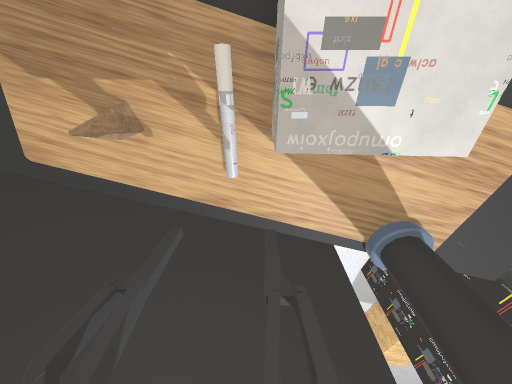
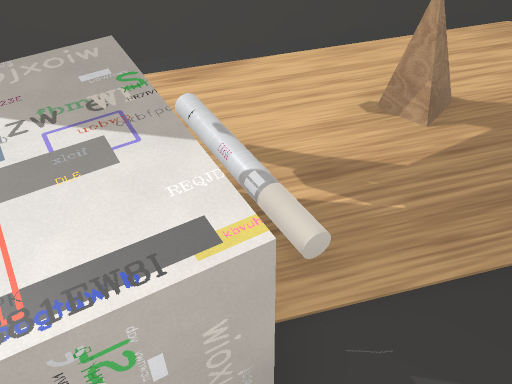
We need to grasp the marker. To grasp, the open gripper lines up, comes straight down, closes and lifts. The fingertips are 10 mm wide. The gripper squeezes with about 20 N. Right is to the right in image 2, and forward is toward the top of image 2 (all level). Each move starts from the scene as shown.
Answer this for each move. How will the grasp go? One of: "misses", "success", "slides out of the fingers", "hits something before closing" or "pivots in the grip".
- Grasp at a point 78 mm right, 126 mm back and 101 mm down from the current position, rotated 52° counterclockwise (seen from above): slides out of the fingers
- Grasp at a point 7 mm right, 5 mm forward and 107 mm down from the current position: misses
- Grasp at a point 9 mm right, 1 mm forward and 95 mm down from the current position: misses
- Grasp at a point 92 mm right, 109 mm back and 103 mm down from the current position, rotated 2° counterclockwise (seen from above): success
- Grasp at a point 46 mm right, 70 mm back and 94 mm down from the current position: hits something before closing
